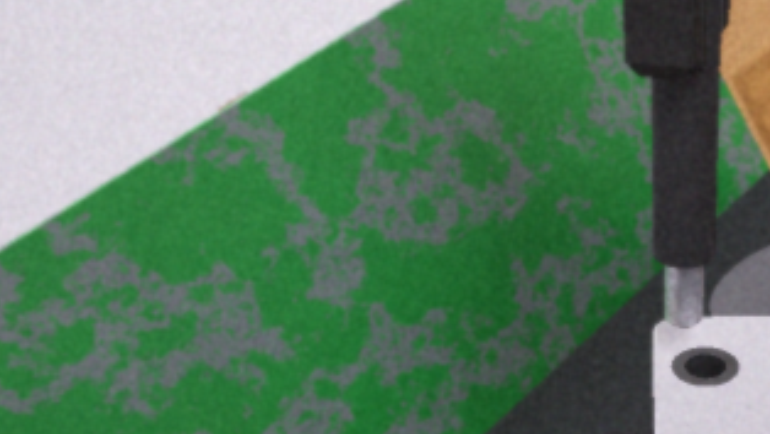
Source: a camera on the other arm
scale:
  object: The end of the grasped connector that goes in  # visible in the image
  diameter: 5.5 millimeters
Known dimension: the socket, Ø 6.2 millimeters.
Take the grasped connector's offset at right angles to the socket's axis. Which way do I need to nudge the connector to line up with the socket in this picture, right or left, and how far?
Right, 3.3 mm
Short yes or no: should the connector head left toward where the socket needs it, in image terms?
No
